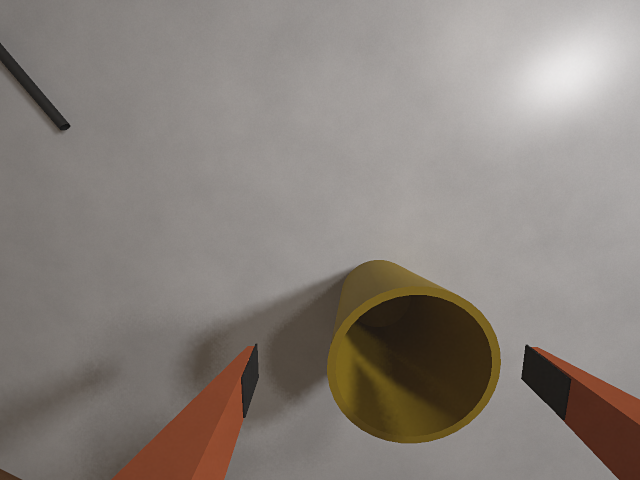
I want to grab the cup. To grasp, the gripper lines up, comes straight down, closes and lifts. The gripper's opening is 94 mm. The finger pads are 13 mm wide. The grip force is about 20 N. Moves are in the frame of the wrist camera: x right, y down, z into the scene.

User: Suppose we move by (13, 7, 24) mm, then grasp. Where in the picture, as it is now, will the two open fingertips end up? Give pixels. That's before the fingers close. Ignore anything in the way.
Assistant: (298, 355) and (514, 356)

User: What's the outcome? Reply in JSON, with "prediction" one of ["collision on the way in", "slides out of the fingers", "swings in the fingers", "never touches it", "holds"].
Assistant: {"prediction": "holds"}
